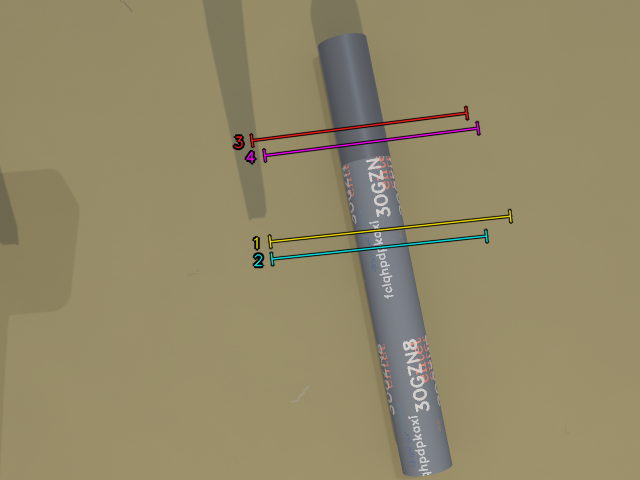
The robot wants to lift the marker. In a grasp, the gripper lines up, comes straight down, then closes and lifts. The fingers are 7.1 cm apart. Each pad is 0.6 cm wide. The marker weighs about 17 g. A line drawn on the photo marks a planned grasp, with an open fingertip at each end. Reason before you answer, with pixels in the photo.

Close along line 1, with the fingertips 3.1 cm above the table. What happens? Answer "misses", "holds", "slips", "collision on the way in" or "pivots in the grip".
Open fingertips: (270, 241) and (510, 216)
Way in: clear.
Between the pads: nothing. They close 1.5 cm short of it.
Answer: misses
